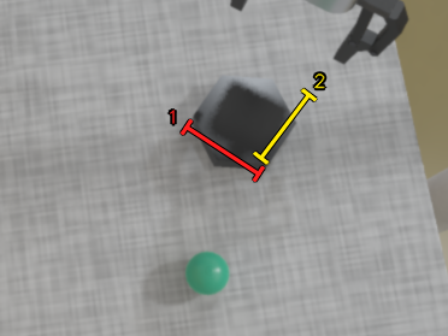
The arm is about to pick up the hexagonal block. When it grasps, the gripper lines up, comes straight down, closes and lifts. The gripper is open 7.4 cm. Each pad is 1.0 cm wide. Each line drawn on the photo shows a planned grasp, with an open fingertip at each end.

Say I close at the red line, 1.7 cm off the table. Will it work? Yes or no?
No
